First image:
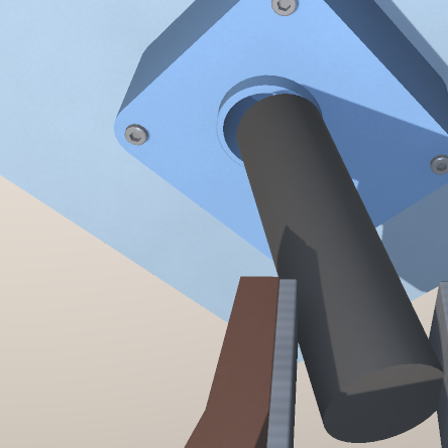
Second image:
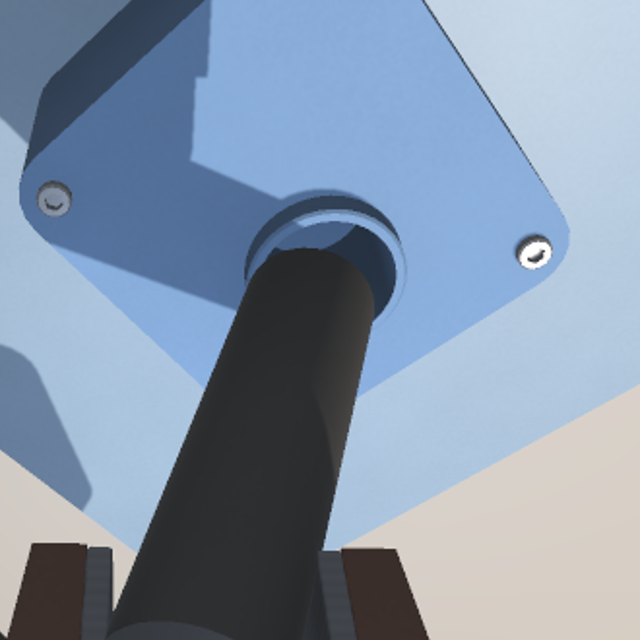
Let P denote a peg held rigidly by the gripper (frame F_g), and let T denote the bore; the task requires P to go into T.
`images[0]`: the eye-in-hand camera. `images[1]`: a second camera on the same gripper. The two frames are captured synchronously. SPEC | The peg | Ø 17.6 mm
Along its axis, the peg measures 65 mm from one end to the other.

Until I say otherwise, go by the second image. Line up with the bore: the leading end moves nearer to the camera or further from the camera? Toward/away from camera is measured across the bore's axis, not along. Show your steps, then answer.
The second image: leading end at [308, 306], bore at [326, 284]
The first image: leading end at [280, 132], bore at [269, 133]
Let g be the gap along the axis, d the offset away from the second image's camera, and s the offset to the right in the second image
s ≈ -2.9 mm
In the second image it looks 2.3 mm out along the axis: 0.54 g + 0.84 d + 0.02 s = 2.3
In the first image it looks -0.4 mm out along the axis: 0.57 g - 0.74 d + 0.35 s = -0.4
Solving: g = 2.6 mm, d = 1.2 mm
Answer: nearer
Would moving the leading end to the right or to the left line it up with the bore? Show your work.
Leading end at [308, 306], bore at [326, 284]
Gap along the axis ≈ 2.5 mm
Pushed straight in, it lands at [306, 296]
Its miss has a component of 21.8 px to the left
Scale that way ≈ 7.45 px/mm
Offset = 21.8 / 7.45 = 2.9 mm
Answer: right
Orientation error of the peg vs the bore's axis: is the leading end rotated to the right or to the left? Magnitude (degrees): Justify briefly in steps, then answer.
Leading end at [308, 306]
50 mm back along its center line: [227, 567]
If it were straight, that would be at [365, 585]
The difference has a component of 129.6 px to the left
At about 10.15 px/mm, that's 129.6 / 10.15 = 12.8 mm
Its back end leans asin(12.8 / 50) = 15° that way, so its leading end points to the right
Answer: right, 15°
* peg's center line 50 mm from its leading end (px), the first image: [353, 320]
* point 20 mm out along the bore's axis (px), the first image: [262, 195]
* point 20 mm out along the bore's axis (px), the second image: [346, 371]
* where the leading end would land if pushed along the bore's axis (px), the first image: [281, 125]
